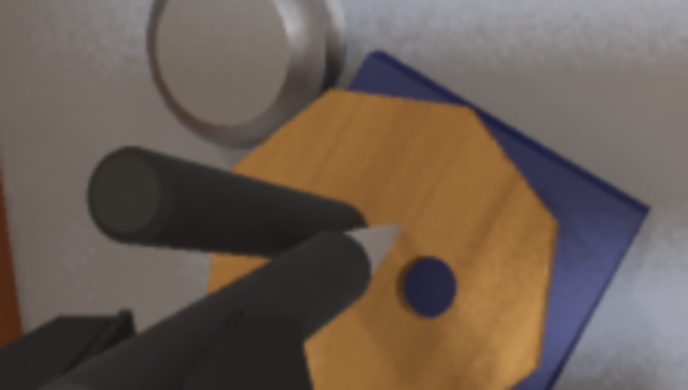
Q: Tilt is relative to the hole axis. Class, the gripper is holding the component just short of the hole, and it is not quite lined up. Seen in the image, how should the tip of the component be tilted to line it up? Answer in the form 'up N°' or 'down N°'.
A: down 11.0°
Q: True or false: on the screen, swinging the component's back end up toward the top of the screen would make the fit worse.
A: False
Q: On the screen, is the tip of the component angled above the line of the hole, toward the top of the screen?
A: Yes
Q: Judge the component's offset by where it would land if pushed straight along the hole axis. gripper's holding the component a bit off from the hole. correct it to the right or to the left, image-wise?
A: to the right
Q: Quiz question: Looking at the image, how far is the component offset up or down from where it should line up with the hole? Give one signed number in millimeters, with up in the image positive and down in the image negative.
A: +7.6 mm
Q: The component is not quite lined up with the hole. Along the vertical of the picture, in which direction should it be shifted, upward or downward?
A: Downward
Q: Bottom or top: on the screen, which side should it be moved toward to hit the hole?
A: bottom
